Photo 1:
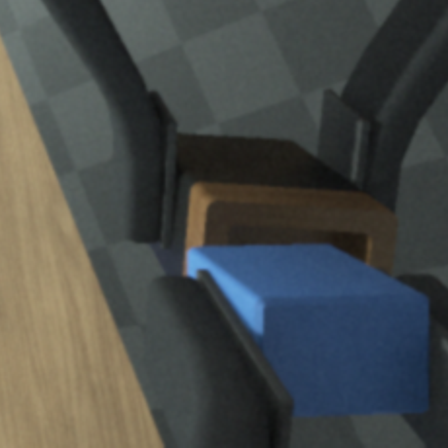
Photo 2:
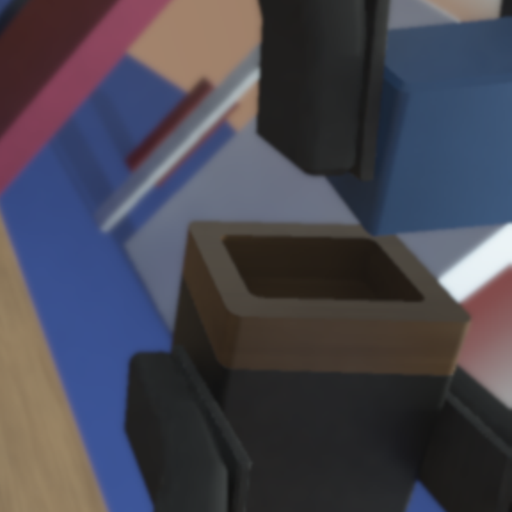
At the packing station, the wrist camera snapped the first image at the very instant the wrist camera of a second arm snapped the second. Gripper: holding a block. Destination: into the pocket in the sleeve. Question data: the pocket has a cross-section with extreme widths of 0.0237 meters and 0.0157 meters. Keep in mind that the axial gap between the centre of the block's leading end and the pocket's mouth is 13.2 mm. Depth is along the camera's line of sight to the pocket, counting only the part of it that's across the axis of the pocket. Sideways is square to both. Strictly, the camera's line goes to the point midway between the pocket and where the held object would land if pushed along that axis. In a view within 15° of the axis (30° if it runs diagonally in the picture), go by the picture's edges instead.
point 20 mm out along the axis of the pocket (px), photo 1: x=354, y=337
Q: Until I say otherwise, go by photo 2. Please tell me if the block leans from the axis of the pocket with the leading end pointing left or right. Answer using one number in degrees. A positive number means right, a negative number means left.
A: 1.3
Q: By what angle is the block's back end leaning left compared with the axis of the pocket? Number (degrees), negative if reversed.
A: 1.3
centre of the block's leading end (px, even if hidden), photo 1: x=259, y=293
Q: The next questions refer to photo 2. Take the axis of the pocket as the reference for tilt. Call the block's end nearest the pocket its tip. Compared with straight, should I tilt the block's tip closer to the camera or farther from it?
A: Closer to the camera.
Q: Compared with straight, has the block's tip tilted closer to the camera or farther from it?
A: Farther from the camera.
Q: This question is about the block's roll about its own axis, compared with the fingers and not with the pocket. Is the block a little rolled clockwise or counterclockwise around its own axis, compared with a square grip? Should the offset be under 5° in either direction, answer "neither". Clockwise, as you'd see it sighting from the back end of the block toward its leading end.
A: neither
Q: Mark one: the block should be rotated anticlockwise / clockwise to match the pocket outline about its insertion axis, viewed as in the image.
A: clockwise
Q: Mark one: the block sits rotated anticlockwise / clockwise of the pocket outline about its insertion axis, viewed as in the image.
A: anticlockwise
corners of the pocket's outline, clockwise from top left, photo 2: x=217, y=234, x=373, y=237, x=429, y=302, x=251, y=297
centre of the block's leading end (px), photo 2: x=427, y=196
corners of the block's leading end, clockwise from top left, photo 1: x=190, y=250, x=326, y=247, x=327, y=336, x=191, y=340
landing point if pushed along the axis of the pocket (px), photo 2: x=404, y=278
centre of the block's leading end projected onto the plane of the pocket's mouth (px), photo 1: x=229, y=255
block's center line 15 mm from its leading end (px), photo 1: x=313, y=334
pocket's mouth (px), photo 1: x=295, y=273
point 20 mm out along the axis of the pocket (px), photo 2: x=344, y=141
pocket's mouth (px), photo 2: x=316, y=265
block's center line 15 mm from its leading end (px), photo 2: x=452, y=100
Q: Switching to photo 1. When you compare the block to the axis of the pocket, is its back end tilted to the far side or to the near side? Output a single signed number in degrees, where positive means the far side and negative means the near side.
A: -1.4
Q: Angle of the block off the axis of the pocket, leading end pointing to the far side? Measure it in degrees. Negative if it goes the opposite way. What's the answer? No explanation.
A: 1.4
